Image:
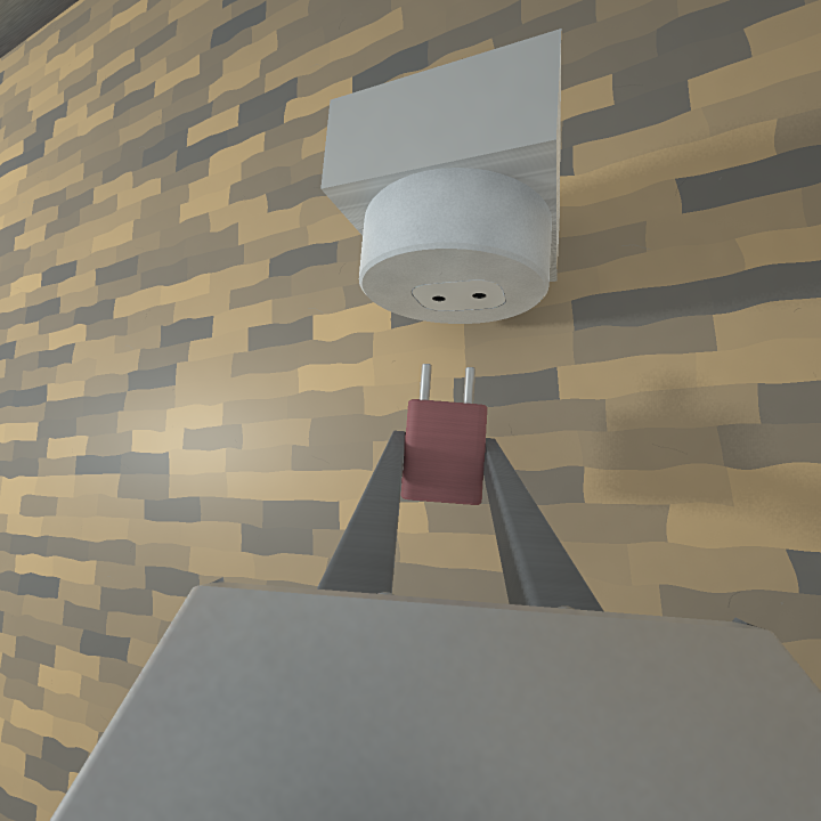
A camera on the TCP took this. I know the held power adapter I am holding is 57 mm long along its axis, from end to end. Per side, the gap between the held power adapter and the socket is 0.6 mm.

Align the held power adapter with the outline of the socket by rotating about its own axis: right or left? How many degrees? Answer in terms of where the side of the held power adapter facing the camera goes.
Left, 21.7°
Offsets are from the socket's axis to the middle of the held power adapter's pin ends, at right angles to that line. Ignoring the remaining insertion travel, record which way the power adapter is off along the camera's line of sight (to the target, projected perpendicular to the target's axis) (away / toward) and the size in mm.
Toward, 6.7 mm
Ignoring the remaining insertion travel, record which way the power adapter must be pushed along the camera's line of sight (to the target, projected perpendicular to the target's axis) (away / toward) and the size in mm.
Away, 6.7 mm
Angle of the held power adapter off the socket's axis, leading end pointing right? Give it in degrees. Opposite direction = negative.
+0.1
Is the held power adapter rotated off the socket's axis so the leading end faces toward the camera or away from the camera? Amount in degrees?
Toward, 0.1°
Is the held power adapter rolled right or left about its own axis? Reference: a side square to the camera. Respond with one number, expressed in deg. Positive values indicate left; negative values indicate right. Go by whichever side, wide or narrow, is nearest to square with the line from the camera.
-5.4
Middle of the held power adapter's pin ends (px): (448, 366)
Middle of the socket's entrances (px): (458, 297)
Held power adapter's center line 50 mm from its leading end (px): (440, 482)
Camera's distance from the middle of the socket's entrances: 18.2 cm
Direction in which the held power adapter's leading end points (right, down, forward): [0.08, -0.99, 0.09]
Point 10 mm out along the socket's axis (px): (457, 318)
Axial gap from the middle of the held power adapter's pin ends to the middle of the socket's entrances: 33.7 mm
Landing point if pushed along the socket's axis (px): (453, 291)
